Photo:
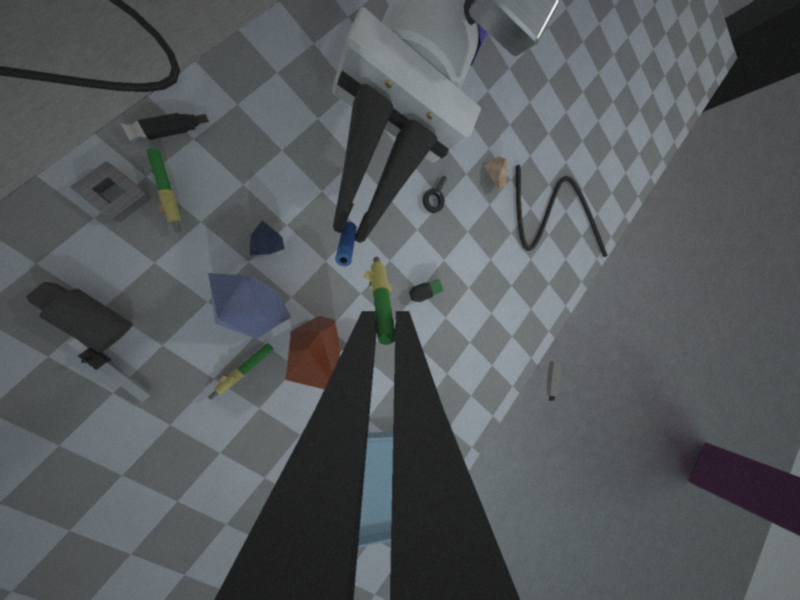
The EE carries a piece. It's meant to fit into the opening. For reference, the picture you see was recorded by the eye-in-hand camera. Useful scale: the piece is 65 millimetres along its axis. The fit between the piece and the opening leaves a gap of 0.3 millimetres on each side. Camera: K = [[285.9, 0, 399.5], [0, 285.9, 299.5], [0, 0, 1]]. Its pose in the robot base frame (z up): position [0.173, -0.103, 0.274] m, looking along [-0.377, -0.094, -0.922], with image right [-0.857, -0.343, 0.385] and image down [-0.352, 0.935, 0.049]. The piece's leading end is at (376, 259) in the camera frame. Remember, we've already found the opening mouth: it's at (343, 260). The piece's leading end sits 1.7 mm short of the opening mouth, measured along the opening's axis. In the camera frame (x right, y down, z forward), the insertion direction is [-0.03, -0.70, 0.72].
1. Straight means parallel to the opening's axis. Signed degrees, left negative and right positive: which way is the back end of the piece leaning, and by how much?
+6°
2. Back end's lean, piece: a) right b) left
a
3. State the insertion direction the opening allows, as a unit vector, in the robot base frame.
[0.00, -0.71, -0.70]
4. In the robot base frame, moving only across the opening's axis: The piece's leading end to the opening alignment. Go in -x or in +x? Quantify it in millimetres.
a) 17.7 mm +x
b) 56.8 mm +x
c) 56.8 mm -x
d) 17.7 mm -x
a
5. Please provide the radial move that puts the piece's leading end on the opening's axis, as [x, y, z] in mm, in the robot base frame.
[17.7, 8.8, -8.9]
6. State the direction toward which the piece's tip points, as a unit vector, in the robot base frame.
[0.09, -0.66, -0.74]
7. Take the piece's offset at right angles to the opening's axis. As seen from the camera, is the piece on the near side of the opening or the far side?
near
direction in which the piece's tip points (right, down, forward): [-0.14, -0.69, 0.71]
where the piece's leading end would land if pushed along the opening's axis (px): (376, 257)
